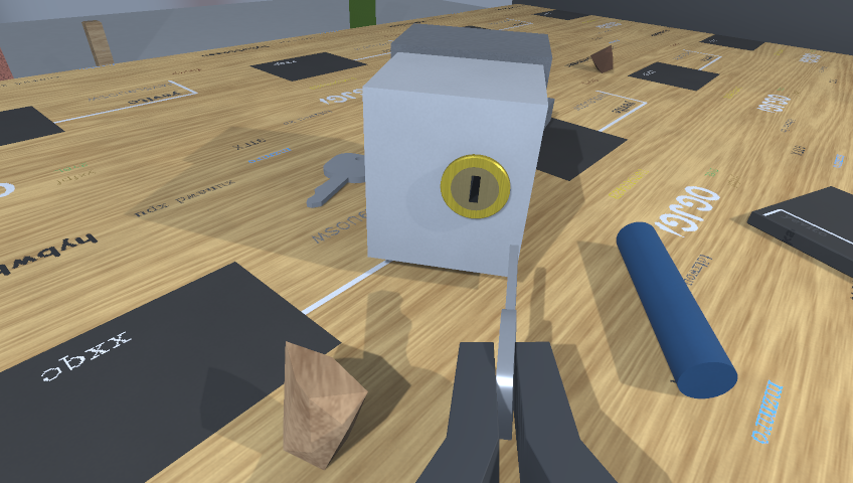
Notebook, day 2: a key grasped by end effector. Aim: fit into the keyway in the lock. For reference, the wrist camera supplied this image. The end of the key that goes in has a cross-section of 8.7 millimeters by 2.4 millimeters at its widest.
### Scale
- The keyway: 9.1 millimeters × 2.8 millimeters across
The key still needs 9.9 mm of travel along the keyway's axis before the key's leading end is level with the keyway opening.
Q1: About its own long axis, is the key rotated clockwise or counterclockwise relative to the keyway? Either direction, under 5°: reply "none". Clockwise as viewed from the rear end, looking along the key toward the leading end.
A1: counterclockwise

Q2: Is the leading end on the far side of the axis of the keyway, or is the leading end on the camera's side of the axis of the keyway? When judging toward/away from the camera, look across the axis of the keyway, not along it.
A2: far side

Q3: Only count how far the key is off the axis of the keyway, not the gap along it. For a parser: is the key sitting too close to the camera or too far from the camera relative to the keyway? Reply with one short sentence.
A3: It is too far from the camera.

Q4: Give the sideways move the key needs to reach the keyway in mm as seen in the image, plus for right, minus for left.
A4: -14 mm

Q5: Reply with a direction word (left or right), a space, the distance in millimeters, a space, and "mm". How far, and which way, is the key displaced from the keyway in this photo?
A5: right 14 mm

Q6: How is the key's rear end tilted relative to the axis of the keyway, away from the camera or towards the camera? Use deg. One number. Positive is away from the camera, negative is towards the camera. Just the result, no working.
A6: +10

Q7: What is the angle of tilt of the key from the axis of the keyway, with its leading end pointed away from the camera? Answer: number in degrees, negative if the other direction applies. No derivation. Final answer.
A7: -10

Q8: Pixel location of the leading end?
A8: (514, 248)

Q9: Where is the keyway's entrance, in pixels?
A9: (474, 189)

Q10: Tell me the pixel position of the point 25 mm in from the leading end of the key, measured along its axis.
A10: (510, 314)

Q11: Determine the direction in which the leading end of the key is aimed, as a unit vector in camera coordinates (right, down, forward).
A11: [0.18, -0.68, 0.71]

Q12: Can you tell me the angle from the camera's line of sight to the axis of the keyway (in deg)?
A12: 28°

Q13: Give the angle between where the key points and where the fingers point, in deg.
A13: 12°

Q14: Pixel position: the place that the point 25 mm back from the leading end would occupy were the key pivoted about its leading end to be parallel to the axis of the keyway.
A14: (512, 303)

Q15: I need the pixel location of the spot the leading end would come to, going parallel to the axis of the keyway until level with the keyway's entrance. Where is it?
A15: (514, 231)
